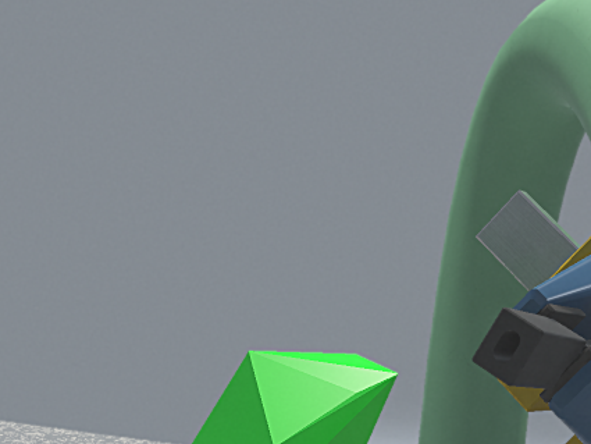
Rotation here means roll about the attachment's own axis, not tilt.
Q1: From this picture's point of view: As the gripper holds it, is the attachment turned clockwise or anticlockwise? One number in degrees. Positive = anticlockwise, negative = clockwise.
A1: 13.7
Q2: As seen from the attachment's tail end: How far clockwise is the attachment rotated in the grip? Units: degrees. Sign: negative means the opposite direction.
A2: 13.7
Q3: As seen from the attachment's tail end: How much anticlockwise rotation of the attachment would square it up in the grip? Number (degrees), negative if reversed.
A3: 13.7
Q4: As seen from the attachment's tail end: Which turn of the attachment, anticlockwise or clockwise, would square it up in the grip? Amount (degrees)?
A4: 13.7° anticlockwise
